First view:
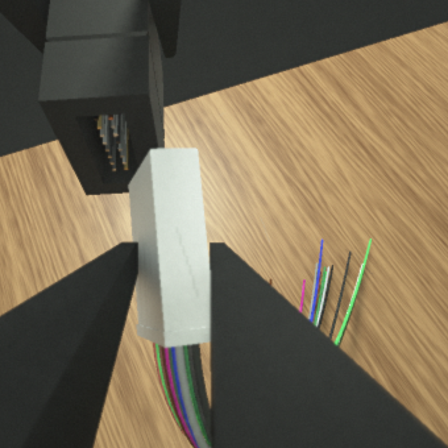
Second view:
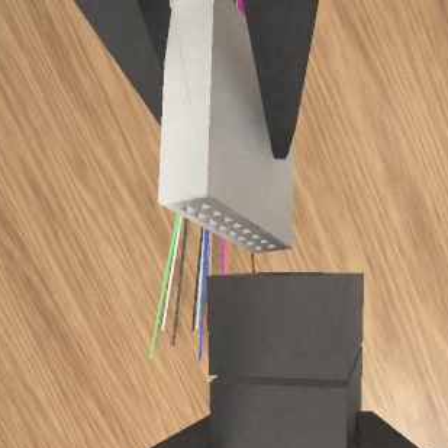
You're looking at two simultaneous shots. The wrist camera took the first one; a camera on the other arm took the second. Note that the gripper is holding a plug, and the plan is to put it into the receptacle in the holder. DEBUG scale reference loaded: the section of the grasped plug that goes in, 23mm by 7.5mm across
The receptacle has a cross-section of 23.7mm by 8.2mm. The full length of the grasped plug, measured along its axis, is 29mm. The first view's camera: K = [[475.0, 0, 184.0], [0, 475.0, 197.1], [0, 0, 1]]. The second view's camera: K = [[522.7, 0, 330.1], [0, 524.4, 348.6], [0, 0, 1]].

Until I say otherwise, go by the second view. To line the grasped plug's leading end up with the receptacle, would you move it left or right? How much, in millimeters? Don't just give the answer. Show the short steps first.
Leading end at [233, 229], receptacle at [300, 273]
Gap along the axis ≈ 6.3 mm
Pushed straight in, it lands at [234, 273]
Its miss has a component of 66.2 px left
Scale that way ≈ 6.72 px/mm
Offset = 66.2 / 6.72 = 9.9 mm
Answer: Right, 9.9 mm
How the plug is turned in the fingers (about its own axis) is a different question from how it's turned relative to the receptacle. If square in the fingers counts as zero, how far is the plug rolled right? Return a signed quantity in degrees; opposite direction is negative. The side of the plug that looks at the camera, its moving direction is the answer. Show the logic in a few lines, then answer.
Across its leading end, its midline runs from [211, 232] to [255, 226]
Square in the fingers, that would run from [208, 230] to [258, 228]
So it's rolled about 17° left
Answer: -17
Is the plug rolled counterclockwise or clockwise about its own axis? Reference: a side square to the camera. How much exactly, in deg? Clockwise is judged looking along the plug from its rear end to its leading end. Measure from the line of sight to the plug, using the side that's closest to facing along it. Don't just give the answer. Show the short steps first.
Across its leading end, its midline runs from [211, 232] to [255, 226]
Square to the camera, that would run from [206, 227] to [259, 231]
So it's rolled about 34° clockwise
Answer: Clockwise, 34°
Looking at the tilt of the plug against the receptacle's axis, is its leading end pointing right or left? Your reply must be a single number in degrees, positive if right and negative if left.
-2
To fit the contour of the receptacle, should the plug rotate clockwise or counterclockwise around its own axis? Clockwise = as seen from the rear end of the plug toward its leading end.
Counterclockwise
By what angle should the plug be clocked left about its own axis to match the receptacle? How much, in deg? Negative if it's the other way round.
-16
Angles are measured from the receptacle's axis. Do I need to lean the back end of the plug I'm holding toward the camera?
Yes.
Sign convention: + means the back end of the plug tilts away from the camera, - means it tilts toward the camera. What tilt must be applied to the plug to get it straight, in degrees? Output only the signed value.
-16
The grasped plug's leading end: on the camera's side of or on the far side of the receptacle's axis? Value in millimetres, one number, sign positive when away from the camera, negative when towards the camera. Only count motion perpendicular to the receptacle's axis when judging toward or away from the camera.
-2.0
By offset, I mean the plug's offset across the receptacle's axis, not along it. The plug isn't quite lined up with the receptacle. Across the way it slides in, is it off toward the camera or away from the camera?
toward
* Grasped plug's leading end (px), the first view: [158, 167]
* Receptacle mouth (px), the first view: [112, 153]
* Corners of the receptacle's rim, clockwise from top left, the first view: [75, 117], [124, 113], [142, 181], [103, 184]
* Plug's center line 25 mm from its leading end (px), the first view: [171, 313]
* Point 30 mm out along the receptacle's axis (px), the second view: [300, 62]
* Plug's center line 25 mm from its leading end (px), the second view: [237, 68]
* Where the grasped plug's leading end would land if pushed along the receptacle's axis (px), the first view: [158, 137]
